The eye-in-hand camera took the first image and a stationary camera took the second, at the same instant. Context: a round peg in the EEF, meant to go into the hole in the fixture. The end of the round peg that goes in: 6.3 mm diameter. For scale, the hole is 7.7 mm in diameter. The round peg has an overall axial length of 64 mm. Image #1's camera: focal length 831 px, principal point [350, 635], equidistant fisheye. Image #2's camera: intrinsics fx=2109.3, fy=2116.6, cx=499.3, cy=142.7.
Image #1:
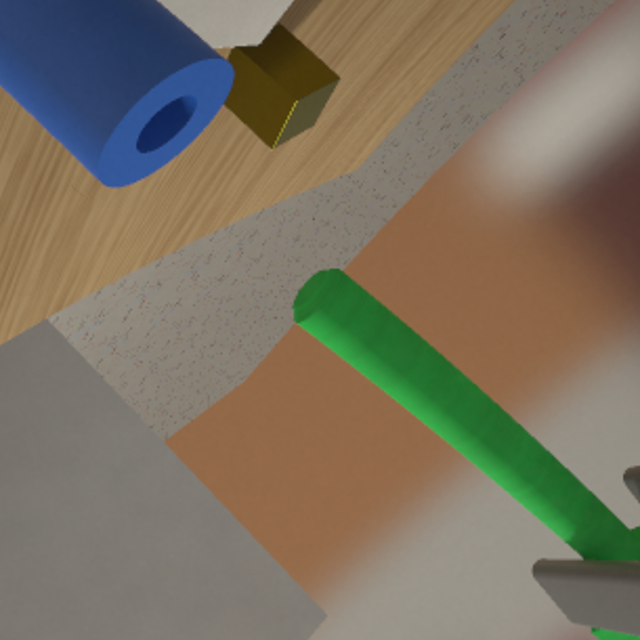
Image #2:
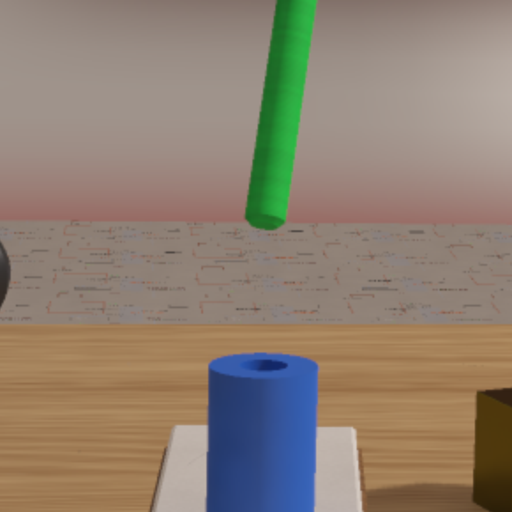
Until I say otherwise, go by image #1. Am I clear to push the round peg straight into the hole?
Not yet. Tilt the round peg's back end 8° to the left and 25° toward the viewer, pivoting on its tip. Move the round peg 2 mm to the right and 3 mm away from the viewer. Then guide it straight in.
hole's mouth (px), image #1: [166, 124]
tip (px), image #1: [308, 288]
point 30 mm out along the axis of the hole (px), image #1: [378, 336]
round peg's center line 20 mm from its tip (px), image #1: [459, 411]
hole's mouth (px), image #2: [263, 365]
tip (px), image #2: [264, 226]
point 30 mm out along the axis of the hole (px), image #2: [267, 175]
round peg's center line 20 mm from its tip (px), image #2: [281, 103]
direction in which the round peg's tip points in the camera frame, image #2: [-0.10, 0.94, -0.31]
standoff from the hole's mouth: 23 mm
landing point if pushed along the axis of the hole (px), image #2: [260, 370]
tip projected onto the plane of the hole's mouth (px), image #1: [145, 126]

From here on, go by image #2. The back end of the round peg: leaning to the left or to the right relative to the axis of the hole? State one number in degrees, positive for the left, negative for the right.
-7
